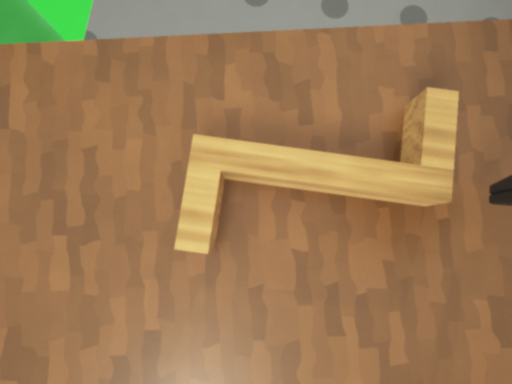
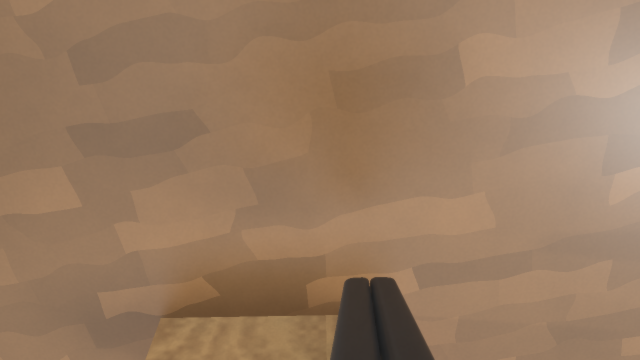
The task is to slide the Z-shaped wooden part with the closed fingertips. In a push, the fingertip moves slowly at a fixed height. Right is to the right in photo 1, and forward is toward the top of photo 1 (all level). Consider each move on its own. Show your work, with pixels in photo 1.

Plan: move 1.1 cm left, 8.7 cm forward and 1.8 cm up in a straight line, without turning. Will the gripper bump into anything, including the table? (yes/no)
Path of the gripper's tip: [493, 194] to [483, 39]
Height above the table: 2.3 cm to 4.1 cm
Nothing is in the way.
Answer: no

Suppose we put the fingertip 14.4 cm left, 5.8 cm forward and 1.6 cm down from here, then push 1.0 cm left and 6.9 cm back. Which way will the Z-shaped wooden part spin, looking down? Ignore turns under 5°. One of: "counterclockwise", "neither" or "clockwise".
Center of mass: [316, 172]
Path: [248, 110] to [233, 216]
Looking along the push, its line passes 4.7 cm right of the center of mass.
Pushing on the right turns it counterclockwise.
Answer: counterclockwise

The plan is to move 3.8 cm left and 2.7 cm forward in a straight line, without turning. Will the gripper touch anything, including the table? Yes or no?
Path of the gripper's tip: [493, 194] to [426, 149]
Height above the table: 2.3 cm to 2.3 cm
After 2.8 cm, a finger hits the Z-shaped wooden part at [453, 160].
Answer: Yes

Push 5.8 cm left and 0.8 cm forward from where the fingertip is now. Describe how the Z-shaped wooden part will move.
Center of mass: [316, 172]
Path: [493, 194] to [395, 181]
Looking along the push, its line passes 0.1 cm left of the center of mass.
That leaves almost no lever to turn it.
Answer: It slides along with almost no turn.

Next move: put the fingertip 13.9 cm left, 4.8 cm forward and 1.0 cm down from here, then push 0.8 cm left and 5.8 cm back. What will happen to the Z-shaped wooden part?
Center of mass: [316, 172]
Path: [256, 122] to [243, 213]
Looking along the push, its line passes 4.1 cm right of the center of mass.
Pushing on the right turns it counterclockwise.
Answer: It slides, and turns counterclockwise by about 25° (seen from above).

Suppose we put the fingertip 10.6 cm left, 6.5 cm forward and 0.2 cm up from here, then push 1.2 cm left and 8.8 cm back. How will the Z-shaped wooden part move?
Center of mass: [316, 172]
Path: [311, 86] to [294, 232]
Looking along the push, its line passes 1.0 cm right of the center of mass.
Pushing on the right turns it counterclockwise.
Answer: It slides, and turns counterclockwise by about 25° (seen from above).
